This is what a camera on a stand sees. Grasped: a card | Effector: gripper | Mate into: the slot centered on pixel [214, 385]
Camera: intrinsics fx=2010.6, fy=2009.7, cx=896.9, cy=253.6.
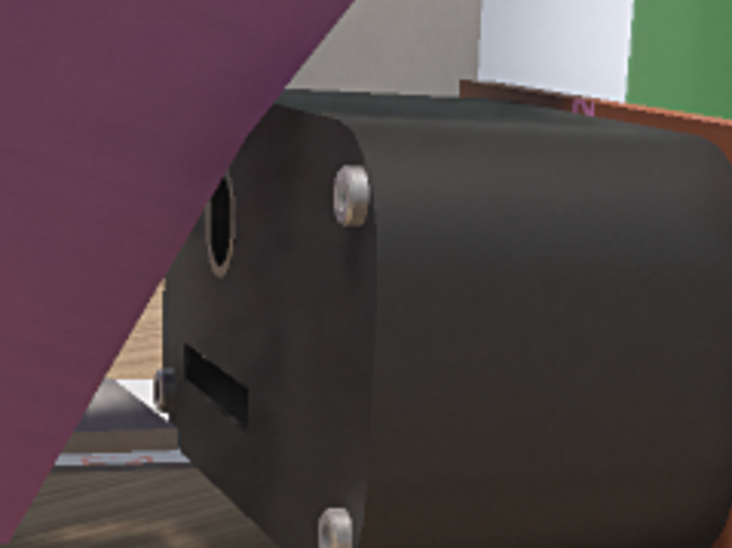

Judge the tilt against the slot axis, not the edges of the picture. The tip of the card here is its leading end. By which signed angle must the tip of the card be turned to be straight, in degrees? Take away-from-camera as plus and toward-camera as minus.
-3°
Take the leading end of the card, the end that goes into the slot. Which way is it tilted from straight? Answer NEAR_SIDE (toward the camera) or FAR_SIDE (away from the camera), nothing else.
FAR_SIDE
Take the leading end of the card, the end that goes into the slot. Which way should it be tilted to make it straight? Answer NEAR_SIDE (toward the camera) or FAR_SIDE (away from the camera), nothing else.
NEAR_SIDE
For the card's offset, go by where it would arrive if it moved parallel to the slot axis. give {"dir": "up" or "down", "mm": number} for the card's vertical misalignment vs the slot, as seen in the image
{"dir": "down", "mm": 2}
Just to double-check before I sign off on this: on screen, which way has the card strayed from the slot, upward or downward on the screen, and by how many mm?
Downward, 2 mm
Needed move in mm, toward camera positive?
6 mm
